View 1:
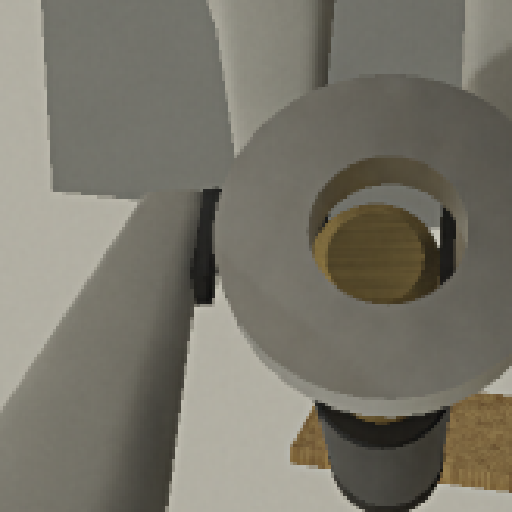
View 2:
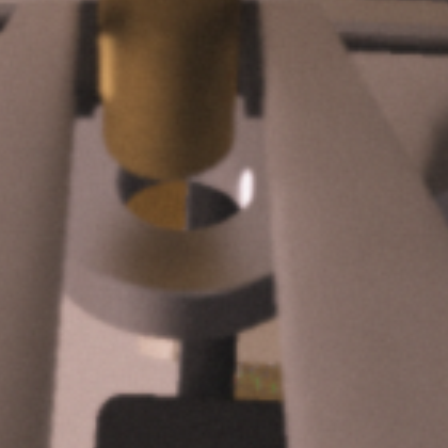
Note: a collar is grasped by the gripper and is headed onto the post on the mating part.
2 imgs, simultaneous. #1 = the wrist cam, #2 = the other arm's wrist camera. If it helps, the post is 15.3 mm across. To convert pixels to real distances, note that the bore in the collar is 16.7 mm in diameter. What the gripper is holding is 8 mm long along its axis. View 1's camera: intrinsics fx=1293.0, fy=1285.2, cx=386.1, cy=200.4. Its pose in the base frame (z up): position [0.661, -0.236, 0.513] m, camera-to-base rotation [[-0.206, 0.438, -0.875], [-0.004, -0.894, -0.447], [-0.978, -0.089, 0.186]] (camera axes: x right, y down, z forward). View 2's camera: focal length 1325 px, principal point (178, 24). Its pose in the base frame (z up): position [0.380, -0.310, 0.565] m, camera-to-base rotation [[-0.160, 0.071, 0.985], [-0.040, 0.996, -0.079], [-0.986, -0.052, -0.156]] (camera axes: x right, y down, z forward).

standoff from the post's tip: 7 mm
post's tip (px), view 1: (374, 257)
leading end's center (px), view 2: (183, 181)
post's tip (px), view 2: (168, 147)
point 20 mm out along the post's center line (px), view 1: (370, 189)
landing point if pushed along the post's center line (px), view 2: (184, 135)
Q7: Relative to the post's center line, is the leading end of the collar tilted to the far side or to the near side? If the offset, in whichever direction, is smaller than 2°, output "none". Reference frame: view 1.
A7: none
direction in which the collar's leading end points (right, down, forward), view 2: [0.01, -0.80, -0.60]
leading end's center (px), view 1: (389, 254)
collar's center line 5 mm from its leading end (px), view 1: (388, 238)
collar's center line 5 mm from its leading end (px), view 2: (183, 210)
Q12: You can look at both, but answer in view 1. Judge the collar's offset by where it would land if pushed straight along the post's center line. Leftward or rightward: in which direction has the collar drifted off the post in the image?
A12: Rightward
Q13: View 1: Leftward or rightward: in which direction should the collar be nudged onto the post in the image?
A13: Leftward
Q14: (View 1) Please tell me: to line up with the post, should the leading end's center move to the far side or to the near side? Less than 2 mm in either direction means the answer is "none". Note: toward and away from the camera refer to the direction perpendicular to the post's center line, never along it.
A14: far side
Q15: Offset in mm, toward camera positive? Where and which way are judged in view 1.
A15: 2 mm
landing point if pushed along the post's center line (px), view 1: (390, 276)
